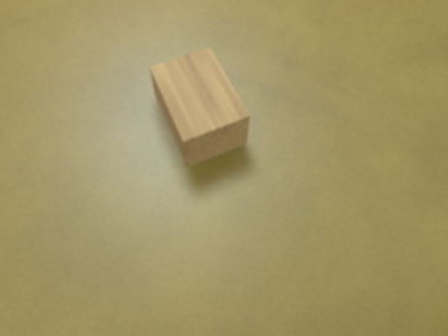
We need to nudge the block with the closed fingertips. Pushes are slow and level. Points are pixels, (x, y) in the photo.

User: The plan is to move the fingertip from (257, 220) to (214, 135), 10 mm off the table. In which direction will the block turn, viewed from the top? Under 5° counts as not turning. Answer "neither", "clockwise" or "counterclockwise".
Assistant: neither
